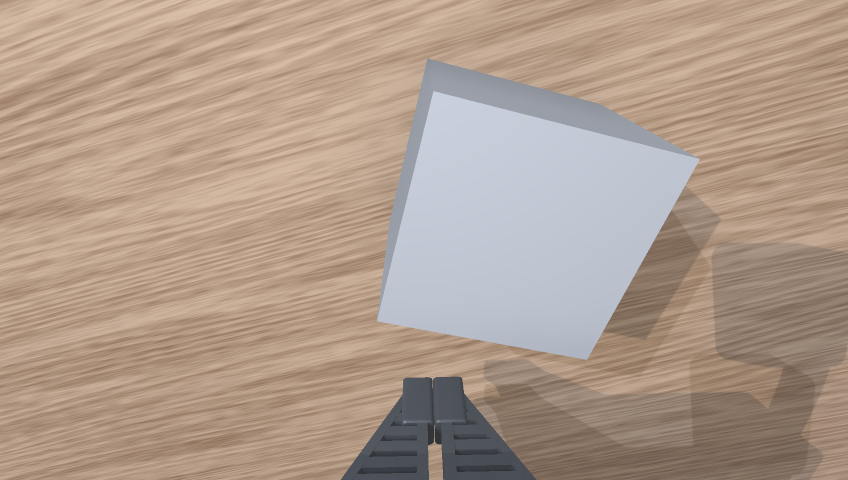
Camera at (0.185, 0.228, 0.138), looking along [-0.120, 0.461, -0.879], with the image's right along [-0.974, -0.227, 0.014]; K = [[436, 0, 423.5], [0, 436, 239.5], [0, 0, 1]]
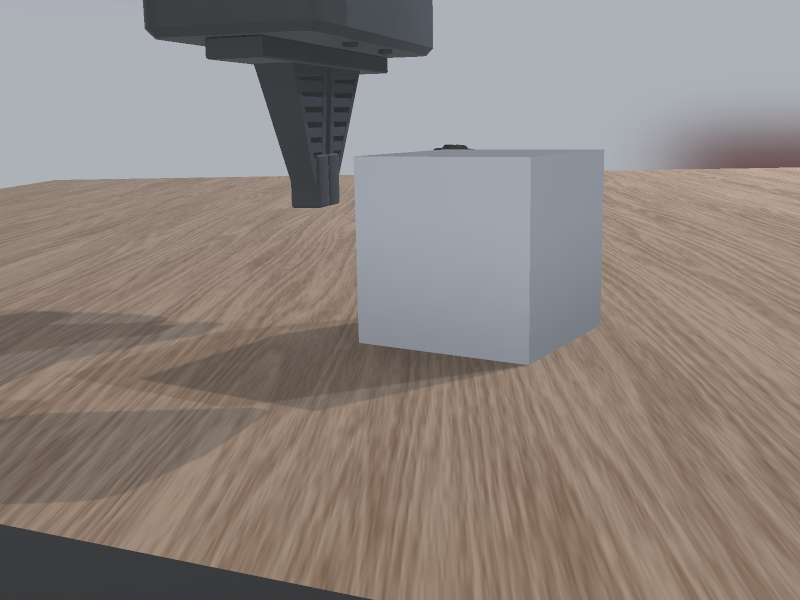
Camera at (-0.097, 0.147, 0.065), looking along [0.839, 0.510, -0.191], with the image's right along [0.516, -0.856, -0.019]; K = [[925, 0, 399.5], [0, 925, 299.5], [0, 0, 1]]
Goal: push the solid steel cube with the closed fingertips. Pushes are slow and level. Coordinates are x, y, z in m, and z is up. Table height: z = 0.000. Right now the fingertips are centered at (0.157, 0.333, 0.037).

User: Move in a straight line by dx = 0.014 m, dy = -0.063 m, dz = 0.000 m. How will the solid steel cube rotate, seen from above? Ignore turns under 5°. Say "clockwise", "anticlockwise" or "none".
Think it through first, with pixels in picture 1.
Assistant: The push goes from (432, 388) to (436, 204).
In picture 1, it goes mostly up.
The center of mass is at (501, 198). Projected to the push's height, it's at (508, 213).
The push's line passes left of the center of mass.
Pushing up, left of the center of mass, turns it clockwise.
Answer: clockwise

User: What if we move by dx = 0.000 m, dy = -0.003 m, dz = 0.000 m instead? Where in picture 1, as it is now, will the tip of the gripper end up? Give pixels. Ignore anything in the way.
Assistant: (435, 380)
